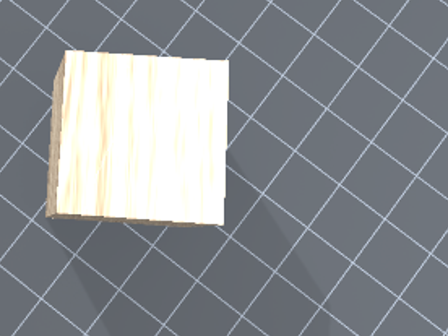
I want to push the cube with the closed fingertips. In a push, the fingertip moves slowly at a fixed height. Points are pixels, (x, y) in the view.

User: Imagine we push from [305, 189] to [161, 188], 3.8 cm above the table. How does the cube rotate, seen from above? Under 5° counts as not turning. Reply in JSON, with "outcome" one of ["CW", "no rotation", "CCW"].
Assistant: {"outcome": "CW"}

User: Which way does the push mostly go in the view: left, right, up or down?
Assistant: left
